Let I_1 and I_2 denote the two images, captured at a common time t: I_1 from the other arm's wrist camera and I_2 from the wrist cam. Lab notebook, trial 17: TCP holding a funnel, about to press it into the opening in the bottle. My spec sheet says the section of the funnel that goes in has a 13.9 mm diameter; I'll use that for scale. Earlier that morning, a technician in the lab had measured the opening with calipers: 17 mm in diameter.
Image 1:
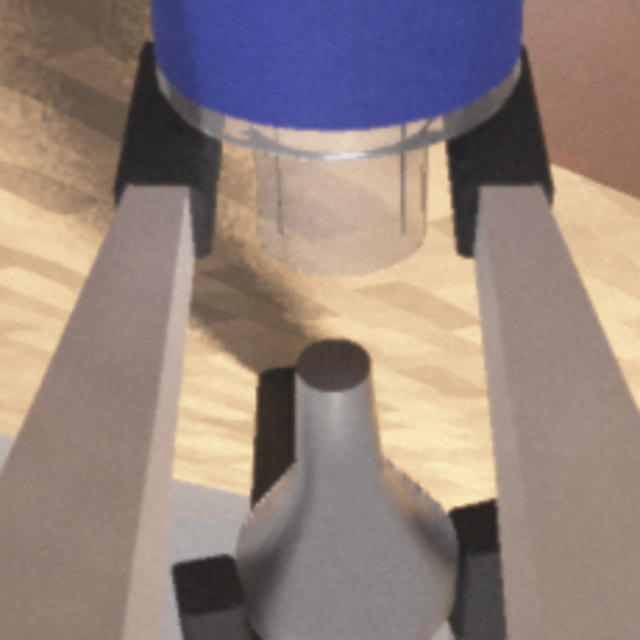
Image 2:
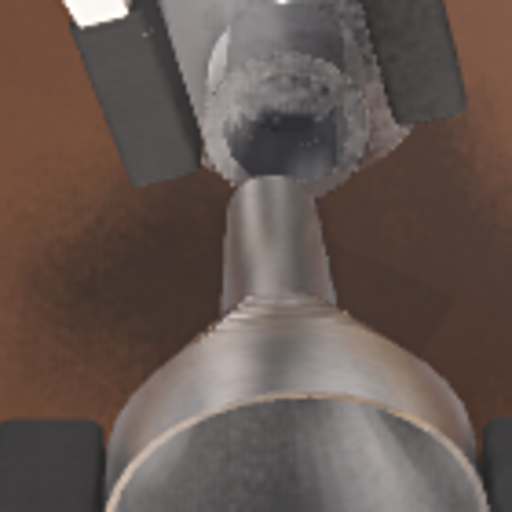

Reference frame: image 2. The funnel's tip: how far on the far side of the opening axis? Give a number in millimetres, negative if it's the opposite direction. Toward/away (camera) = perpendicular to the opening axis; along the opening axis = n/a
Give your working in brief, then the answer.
Image 2: tip at (271, 212), opening at (286, 131)
Image 1: tip at (333, 364), opening at (342, 227)
Let g be the gap along the axis, d the offset away from image 2's camera, and s the offset to the right in image 2
s ≈ -1.9 mm
In image 2 it looks 10.2 mm out along the axis: 0.44 g + 0.9 d + 0.01 s = 10.2
In image 1 it looks 20.2 mm out along the axis: 0.82 g - 0.56 d - 0.15 s = 20.2
Solving: g = 24.0 mm, d = -0.4 mm
Final answer: -0.4

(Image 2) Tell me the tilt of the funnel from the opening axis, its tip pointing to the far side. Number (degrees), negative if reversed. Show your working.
Tip at (271, 212)
50 mm back along its center line: (292, 484)
If it were straight, that would be at (268, 451)
The difference has a component of 35.3 px to the far side
At about 7.85 px/mm, that's 35.3 / 7.85 = 4.5 mm
Its back end leans asin(4.5 / 50) = 5° that way, so its tip points to the near side
Final answer: -5

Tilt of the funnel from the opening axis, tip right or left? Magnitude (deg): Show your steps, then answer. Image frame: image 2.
Tip at (271, 212)
50 mm back along its center line: (292, 484)
If it were straight, that would be at (268, 451)
The difference has a component of 24.2 px right
At about 9.85 px/mm, that's 24.2 / 9.85 = 2.5 mm
Its back end leans asin(2.5 / 50) = 3° that way, so its tip points left
Final answer: Left, 3 deg
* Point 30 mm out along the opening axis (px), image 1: (345, 389)
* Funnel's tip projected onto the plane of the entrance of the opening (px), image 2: (273, 128)
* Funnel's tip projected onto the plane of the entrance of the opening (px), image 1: (329, 231)

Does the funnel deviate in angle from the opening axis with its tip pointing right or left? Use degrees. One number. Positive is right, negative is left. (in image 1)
-1
